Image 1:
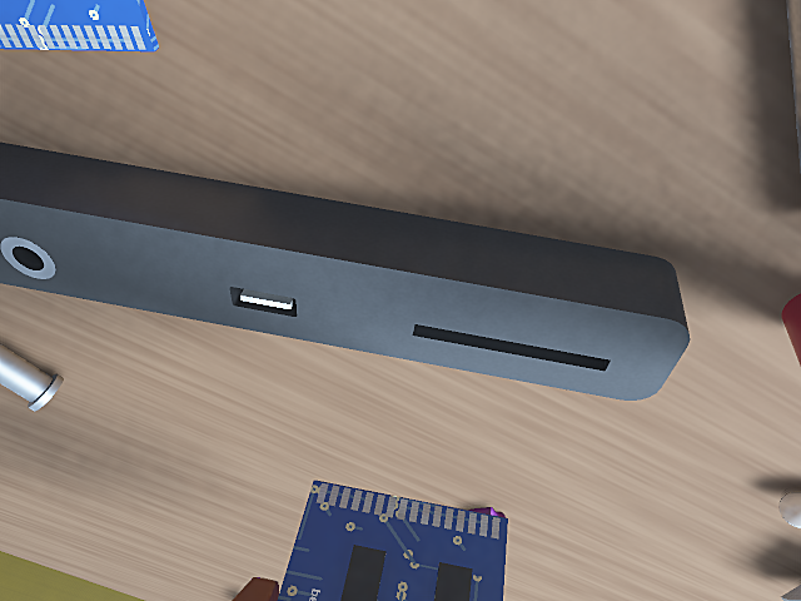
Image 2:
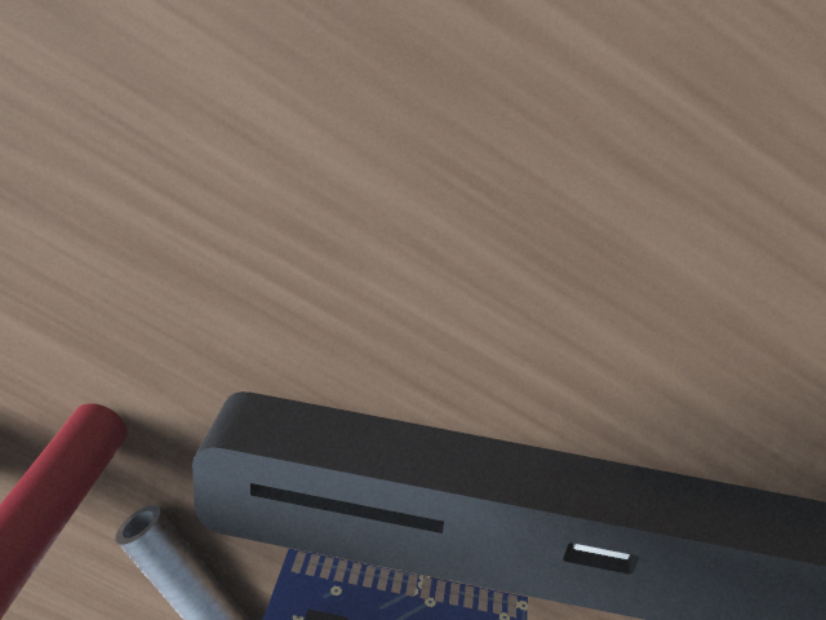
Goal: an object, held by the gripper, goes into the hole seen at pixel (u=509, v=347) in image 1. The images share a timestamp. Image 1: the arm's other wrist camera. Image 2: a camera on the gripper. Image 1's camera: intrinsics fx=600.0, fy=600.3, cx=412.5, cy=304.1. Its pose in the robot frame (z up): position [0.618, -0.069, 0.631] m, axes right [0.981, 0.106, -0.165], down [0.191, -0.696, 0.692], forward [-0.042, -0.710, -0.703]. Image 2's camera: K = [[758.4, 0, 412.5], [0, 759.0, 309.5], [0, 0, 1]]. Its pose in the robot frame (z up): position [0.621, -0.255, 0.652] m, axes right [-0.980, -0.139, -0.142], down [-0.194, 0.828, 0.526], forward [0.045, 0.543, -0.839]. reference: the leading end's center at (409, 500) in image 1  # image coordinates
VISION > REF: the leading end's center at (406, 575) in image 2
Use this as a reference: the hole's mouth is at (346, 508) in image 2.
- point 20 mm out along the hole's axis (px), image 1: (503, 441)
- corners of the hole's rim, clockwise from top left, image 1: (413, 323), (610, 360), (605, 371), (412, 335)
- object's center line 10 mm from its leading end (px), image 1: (399, 558)
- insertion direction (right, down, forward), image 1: [0.17, -0.69, 0.70]
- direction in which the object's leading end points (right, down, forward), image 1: [0.17, -0.72, 0.68]
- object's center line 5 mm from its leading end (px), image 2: (401, 604)
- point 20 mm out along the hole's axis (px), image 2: (319, 602)
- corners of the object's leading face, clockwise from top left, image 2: (289, 547), (527, 595), (525, 603), (288, 555)
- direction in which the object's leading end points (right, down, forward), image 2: [0.14, -0.49, 0.86]
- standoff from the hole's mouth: 25 mm
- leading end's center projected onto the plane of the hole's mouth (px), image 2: (428, 455)
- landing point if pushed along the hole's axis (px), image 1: (430, 388)
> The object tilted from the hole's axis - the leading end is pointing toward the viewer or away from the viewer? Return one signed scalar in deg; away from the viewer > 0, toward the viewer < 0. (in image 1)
-2
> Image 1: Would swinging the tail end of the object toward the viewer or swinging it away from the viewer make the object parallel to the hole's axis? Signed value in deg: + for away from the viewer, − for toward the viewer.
-2
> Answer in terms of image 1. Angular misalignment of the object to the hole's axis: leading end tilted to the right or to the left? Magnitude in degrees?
0°
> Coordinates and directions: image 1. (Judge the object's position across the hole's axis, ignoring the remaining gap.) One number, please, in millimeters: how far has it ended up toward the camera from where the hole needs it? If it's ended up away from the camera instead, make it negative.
-15 mm
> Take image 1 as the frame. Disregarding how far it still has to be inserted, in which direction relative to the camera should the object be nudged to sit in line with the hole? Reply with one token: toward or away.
toward
